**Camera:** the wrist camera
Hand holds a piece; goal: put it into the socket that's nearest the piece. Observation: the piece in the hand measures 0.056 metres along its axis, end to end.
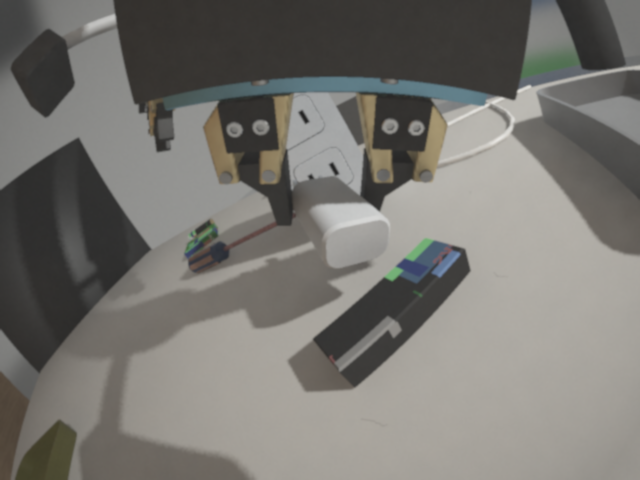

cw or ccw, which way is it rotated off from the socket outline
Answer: cw
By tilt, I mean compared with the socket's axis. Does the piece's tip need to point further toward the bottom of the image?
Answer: Yes
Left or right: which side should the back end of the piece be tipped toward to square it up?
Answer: Left
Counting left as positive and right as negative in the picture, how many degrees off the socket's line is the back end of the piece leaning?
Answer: -17°
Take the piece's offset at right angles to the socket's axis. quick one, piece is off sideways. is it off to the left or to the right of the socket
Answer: to the left
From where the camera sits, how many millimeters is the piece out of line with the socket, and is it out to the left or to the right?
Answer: 8.2 mm, to the left
